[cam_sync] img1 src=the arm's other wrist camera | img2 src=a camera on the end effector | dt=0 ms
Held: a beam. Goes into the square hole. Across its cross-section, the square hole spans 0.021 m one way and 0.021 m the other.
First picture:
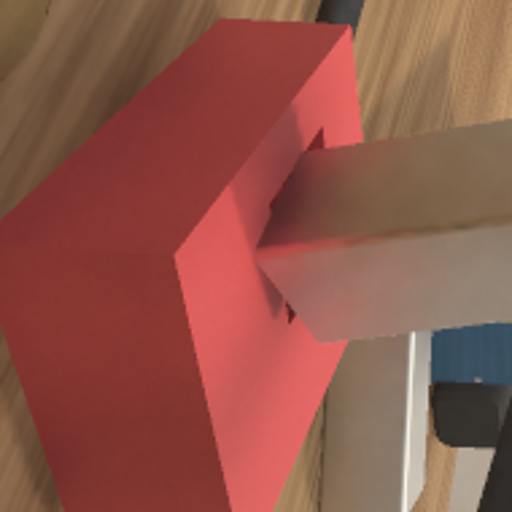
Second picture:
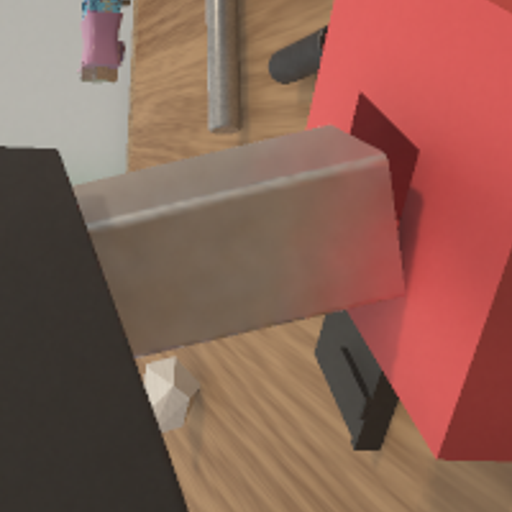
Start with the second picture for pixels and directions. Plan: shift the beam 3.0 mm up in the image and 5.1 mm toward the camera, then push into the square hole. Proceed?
No. That move goes the wrong way. Tilt the beam's back end 15.5 degrees up in the image and 4.0 degrees toward the camera, pivoting on its tip. Turn it 11.9 degrees clockwise, as seen from its back end. Move the beam 3.0 mm up in the image and 5.1 mm away from the camera. Then guide it straight in.

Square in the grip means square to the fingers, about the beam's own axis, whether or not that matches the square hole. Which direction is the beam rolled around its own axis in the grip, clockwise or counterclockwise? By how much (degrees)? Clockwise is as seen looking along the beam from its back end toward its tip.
12.5 degrees counterclockwise

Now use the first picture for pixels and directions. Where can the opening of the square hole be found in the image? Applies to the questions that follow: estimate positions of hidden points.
(306, 222)

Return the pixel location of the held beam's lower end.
(312, 246)

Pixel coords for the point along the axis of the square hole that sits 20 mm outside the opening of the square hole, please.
(442, 229)

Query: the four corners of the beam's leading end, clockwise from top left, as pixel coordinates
(303, 147), (361, 239), (322, 348), (251, 255)

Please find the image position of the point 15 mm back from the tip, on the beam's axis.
(410, 232)

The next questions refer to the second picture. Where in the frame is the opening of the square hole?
(370, 185)

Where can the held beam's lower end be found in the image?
(364, 206)

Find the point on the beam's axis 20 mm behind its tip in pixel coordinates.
(222, 239)

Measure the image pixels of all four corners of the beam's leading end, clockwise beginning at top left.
(327, 122), (387, 154), (406, 300), (345, 248)

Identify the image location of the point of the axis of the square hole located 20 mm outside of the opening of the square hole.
(232, 180)

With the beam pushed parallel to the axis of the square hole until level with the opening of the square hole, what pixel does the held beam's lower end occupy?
(385, 207)

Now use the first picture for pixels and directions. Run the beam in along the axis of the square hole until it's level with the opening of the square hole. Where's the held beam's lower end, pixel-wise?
(291, 245)
